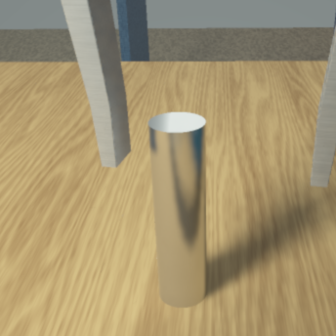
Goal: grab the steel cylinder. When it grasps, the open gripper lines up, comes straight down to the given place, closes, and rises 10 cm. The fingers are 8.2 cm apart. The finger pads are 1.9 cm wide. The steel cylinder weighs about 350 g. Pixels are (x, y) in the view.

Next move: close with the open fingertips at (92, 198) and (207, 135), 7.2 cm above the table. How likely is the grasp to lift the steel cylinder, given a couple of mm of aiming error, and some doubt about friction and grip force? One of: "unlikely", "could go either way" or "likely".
could go either way
